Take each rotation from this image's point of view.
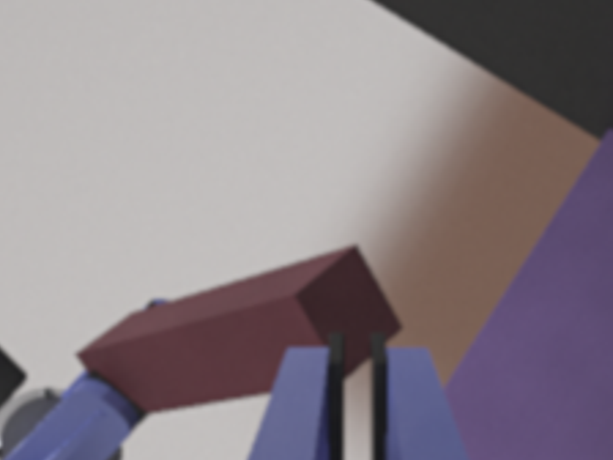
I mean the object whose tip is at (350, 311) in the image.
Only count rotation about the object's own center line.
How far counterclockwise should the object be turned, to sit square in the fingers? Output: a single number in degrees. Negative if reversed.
12
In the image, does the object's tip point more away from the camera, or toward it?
toward
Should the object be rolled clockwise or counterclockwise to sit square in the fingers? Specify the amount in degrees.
12° counterclockwise
